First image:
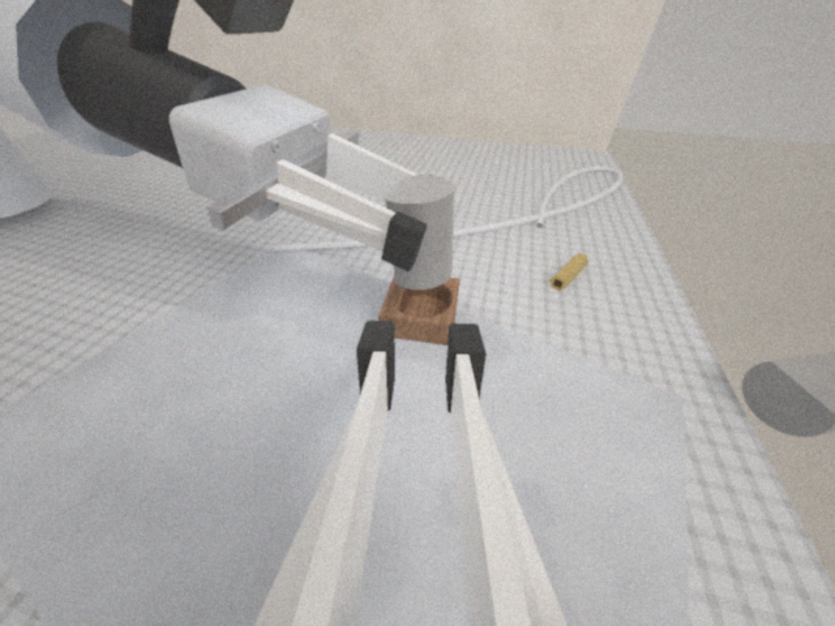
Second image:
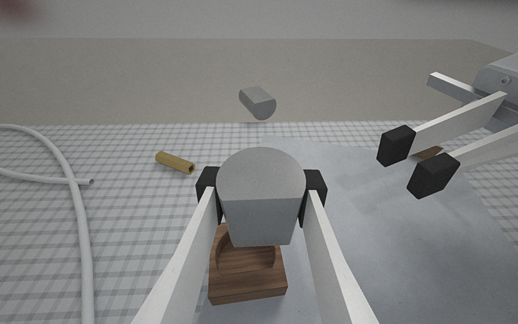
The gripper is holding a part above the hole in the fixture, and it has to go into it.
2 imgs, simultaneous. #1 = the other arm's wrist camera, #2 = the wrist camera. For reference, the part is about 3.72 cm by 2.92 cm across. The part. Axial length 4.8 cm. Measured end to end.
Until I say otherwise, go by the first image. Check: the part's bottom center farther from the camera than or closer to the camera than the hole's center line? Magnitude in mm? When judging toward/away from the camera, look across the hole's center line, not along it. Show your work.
The first image: bottom at (420, 270), hole at (422, 295)
The second image: bottom at (261, 227), hole at (245, 251)
Let g be the gap along the axis, d the offset away from the first image's camera, and s the offset to the right in the first image
s ≈ -1.1 mm
In the first image it looks 15.1 mm out along the axis: 0.75 g + 0.66 d = 15.1
In the second image it looks 10.2 mm across the axis (right is positive): -0.99 d - 0.16 s = 10.2
Solving: g = 29.0 mm, d = -10.1 mm
=> 10.1 mm closer
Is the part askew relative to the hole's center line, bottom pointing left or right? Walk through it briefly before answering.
Bottom at (420, 270)
30 mm back along its center line: (418, 222)
If it were straight, that would be at (421, 223)
The difference has a component of 3.6 px left
At about 1.92 px/mm, that's 3.6 / 1.92 = 1.9 mm
Its upper end leans asin(1.9 / 30) = 4° that way, so its bottom points right
=> Right
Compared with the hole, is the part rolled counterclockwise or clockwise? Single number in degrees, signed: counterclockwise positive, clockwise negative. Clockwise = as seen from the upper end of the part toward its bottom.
-5
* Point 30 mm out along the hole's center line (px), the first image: (422, 258)
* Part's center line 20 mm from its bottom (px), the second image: (261, 210)
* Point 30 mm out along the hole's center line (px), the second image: (243, 229)
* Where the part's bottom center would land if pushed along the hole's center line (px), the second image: (260, 249)
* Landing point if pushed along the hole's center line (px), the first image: (420, 306)
